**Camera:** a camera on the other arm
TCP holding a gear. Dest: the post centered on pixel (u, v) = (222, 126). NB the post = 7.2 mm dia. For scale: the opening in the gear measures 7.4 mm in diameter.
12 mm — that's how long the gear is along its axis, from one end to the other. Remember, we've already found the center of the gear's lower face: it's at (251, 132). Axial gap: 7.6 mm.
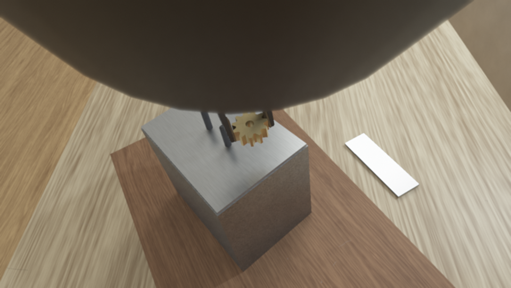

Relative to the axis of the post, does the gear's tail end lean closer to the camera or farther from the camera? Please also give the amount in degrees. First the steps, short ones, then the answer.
Bottom at (251, 132)
10 mm back along its center line: (249, 125)
If it were straight, that would be at (249, 124)
The difference has a component of 0.5 px closer to the camera
At about 0.83 px/mm, that's 0.5 / 0.83 = 0.6 mm
Its tail end leans asin(0.6 / 10) = 3° that way, so its bottom points farther from the camera
Answer: closer, 3 deg
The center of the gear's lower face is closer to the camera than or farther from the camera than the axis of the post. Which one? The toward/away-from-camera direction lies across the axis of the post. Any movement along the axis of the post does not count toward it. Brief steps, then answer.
Bottom at (251, 132), post at (222, 126)
Gap along the axis ≈ 7.6 mm
Pushed straight on, it lands at (252, 138)
Its miss has a component of 19.9 px closer to the camera
Scale that way ≈ 0.78 px/mm
Offset = 19.9 / 0.78 = 25.5 mm
Answer: closer
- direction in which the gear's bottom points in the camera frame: [0.13, 0.61, 0.78]
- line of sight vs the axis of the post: 46 deg
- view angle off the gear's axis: 40 deg
